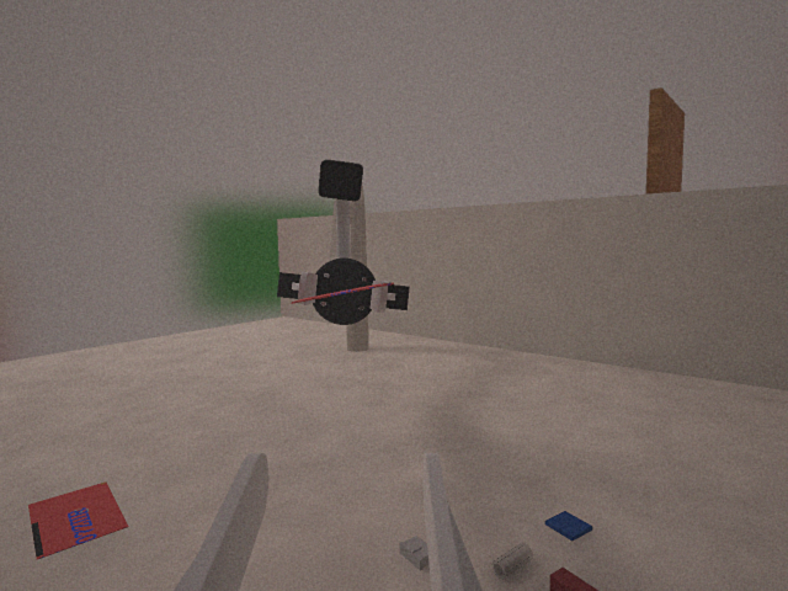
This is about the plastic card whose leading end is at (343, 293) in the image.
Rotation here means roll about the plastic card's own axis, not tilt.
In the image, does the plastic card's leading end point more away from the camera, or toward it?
toward
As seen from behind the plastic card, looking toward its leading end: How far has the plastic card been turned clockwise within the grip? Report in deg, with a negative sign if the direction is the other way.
17
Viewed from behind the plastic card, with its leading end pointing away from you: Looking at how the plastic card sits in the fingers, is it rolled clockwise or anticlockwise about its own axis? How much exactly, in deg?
clockwise, 17°
